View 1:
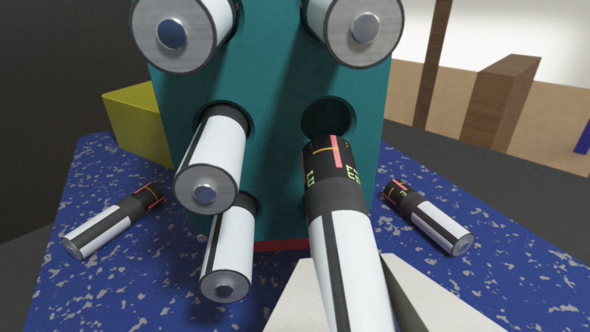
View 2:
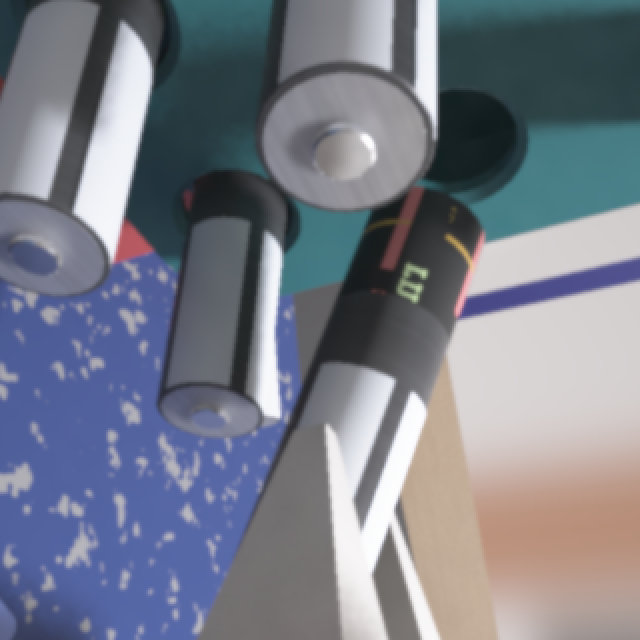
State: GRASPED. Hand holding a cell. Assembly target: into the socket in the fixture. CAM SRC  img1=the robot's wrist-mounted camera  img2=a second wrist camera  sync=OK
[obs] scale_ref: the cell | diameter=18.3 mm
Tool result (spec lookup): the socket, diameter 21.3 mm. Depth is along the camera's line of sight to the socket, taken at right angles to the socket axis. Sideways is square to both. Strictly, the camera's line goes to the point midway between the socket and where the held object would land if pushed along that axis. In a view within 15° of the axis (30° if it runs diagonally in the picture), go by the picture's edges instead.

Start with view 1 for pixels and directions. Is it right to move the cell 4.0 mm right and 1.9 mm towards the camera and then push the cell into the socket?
Not yet. Tilt the cell's tail end 6.5 deg right and 15.8 deg towards the camera, pivoting on its tip. Then make that move, and guide it straight in.
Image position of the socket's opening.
(326, 124)
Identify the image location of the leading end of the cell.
(326, 153)
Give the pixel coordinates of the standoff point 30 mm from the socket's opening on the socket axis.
(341, 162)
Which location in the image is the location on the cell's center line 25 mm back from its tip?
(336, 211)
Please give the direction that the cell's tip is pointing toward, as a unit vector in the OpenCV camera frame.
[-0.06, -0.74, 0.67]
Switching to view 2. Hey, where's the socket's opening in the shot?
(451, 152)
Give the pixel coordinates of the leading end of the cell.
(426, 227)
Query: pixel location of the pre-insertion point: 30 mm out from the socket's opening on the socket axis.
(452, 298)
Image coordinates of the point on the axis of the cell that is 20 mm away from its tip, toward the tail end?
(387, 335)
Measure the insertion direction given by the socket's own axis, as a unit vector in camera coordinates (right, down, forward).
[0.08, -0.92, 0.39]
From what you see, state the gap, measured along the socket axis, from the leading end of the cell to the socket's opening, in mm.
17.8
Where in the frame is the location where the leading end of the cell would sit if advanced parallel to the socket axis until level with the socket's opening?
(427, 144)
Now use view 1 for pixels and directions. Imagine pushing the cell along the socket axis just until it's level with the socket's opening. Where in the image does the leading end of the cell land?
(319, 132)
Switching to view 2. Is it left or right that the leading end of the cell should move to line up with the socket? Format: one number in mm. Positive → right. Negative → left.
3.9
